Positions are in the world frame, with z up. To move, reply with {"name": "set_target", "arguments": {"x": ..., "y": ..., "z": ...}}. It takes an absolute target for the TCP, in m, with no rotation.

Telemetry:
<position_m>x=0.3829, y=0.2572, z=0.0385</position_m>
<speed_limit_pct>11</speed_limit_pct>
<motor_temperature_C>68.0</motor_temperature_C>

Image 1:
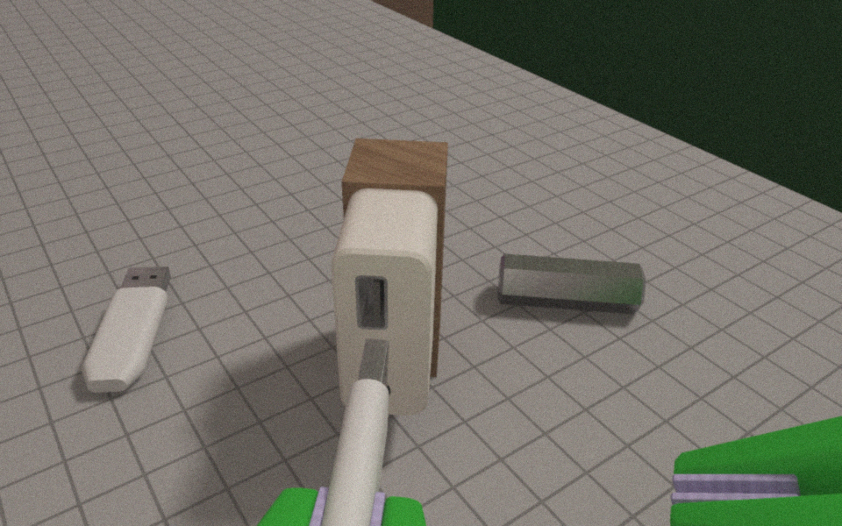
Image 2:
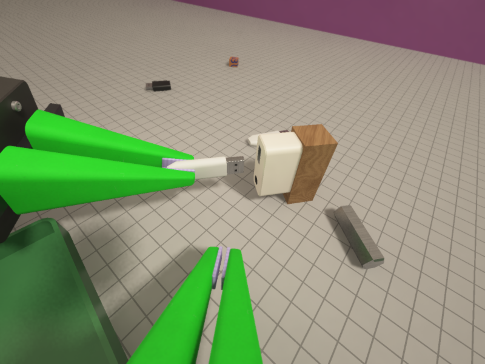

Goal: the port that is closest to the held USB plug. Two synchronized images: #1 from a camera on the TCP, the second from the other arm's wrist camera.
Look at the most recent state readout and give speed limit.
11%
